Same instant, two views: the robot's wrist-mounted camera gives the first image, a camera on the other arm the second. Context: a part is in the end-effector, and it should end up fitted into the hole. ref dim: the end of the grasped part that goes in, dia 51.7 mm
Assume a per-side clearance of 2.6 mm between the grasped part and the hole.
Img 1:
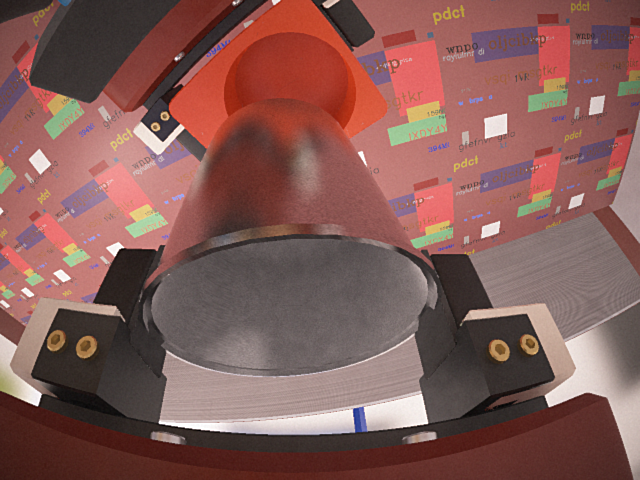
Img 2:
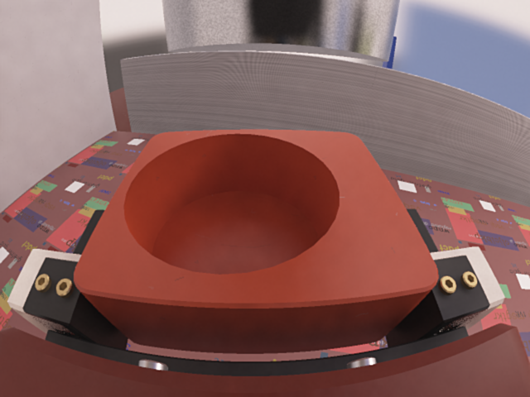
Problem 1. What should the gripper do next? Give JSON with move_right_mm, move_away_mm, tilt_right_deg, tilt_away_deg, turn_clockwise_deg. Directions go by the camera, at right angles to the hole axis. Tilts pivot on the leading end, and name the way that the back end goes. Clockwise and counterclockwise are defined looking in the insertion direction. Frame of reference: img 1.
{"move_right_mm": 0.4, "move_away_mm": -16.1, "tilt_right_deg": -6, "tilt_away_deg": -6, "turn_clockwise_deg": 0}

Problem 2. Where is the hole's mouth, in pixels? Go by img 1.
(289, 97)

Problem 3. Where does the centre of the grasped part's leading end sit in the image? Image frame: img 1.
(279, 164)

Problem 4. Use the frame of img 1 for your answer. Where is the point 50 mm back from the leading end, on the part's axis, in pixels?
(288, 281)

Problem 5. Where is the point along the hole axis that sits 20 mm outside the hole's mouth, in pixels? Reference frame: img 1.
(287, 111)

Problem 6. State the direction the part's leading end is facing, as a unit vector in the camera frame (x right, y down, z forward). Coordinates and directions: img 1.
[-0.13, -0.75, 0.64]

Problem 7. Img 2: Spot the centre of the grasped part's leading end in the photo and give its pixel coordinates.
(278, 49)

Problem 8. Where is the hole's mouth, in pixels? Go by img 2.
(230, 181)

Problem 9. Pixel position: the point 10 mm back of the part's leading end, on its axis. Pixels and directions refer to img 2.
(280, 10)

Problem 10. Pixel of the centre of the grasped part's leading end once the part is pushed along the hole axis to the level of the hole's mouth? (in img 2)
(273, 159)

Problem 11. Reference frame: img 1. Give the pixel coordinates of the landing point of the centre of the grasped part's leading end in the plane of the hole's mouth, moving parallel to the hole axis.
(283, 130)

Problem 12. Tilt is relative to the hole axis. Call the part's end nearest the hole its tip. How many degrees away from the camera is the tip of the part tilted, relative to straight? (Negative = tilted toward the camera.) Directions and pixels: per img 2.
-9°
